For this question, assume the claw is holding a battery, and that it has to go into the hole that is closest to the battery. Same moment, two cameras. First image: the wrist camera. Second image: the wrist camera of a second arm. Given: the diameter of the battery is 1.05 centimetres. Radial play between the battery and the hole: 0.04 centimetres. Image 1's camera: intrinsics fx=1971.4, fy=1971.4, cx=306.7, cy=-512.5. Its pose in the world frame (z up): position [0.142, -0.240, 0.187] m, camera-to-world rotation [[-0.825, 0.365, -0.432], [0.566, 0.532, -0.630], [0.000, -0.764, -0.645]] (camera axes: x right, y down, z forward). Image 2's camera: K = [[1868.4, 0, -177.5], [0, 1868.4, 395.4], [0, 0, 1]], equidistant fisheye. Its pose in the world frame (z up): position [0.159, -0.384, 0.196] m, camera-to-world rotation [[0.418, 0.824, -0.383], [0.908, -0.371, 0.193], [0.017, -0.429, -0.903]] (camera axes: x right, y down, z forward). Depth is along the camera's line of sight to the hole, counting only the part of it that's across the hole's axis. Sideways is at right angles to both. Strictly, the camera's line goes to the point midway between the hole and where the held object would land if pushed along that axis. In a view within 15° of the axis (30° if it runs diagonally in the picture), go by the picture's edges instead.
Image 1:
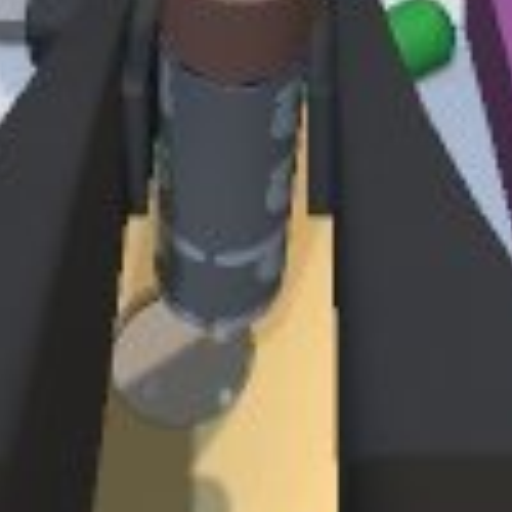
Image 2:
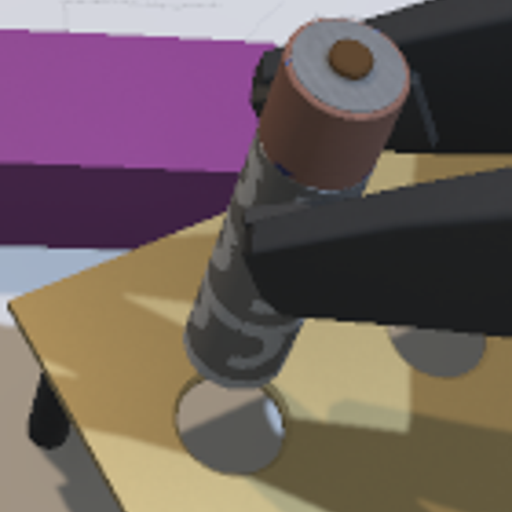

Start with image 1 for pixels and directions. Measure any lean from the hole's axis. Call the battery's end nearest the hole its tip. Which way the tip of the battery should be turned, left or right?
It should be turned to the right.
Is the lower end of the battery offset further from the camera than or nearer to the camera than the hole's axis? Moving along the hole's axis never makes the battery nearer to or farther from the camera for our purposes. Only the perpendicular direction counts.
further
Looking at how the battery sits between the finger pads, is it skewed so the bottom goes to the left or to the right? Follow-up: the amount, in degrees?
4 deg left
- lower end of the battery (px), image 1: (219, 270)
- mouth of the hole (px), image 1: (179, 352)
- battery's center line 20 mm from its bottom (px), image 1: (228, 133)
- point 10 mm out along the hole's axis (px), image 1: (174, 291)
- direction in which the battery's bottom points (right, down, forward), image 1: [-0.06, 0.76, 0.64]
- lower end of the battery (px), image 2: (234, 345)
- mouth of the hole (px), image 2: (233, 420)
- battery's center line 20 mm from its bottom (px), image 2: (281, 232)
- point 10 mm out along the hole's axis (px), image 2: (254, 377)
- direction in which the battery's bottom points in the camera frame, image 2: [-0.03, 0.48, 0.87]
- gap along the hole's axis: 9.3 mm
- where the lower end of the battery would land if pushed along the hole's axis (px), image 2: (215, 386)
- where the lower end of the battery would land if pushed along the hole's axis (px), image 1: (222, 327)
